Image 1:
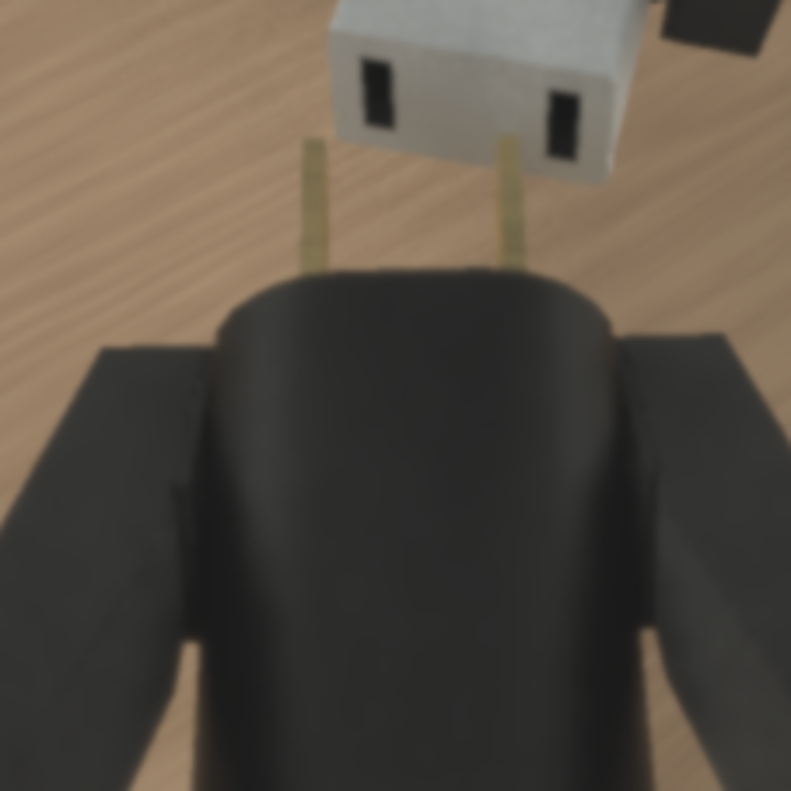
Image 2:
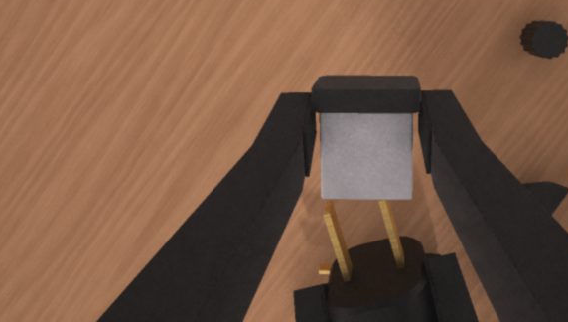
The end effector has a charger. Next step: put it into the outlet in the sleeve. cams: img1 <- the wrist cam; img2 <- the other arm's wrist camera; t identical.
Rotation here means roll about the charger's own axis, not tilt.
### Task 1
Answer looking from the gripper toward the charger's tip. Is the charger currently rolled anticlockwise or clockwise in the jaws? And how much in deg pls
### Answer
0°

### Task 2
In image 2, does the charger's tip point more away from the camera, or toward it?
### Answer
Toward
